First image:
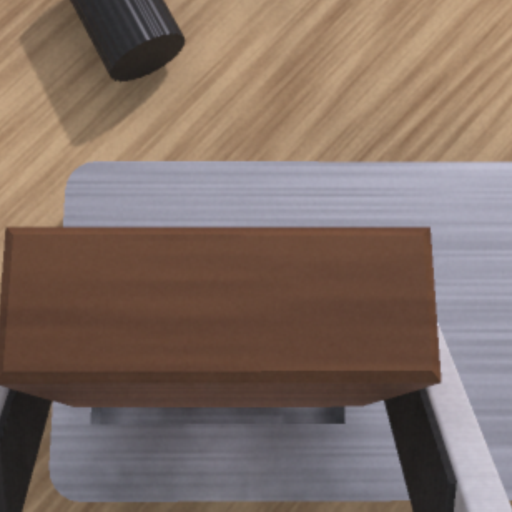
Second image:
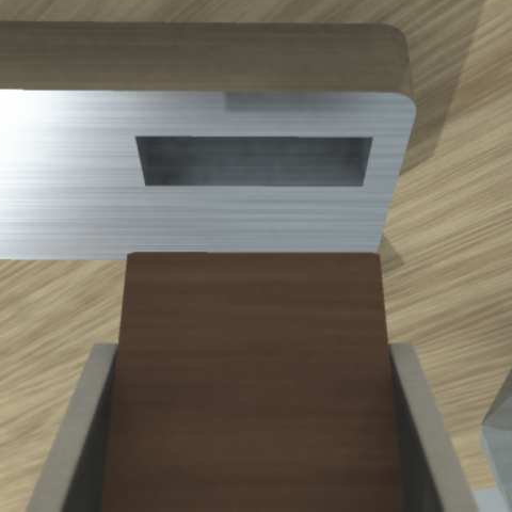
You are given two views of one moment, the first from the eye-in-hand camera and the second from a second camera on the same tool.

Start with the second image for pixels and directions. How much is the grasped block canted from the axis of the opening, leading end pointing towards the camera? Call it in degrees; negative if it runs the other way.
0.0
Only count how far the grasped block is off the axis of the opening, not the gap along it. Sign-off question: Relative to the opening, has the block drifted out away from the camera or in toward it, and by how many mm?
Out away from the camera, 1 mm
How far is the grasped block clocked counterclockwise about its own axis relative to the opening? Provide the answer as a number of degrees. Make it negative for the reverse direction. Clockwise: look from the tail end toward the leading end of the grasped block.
0.0
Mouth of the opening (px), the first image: [218, 375]
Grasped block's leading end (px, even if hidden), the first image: [218, 355]
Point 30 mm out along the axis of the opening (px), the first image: [218, 359]
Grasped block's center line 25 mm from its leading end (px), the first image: [218, 335]
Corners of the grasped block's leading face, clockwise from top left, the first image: [87, 311], [349, 311], [353, 399], [82, 400]
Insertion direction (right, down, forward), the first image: [-0.02, 0.33, 0.94]
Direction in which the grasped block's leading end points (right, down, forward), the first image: [-0.02, 0.33, 0.94]
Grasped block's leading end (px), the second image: [253, 270]
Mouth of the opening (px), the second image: [254, 162]
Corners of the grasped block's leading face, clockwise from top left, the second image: [134, 251], [372, 252], [363, 286], [143, 286]
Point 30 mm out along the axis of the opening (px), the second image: [253, 315]
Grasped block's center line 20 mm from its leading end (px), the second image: [253, 385]
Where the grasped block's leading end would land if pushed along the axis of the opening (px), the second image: [254, 166]
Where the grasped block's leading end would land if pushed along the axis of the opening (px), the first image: [218, 367]
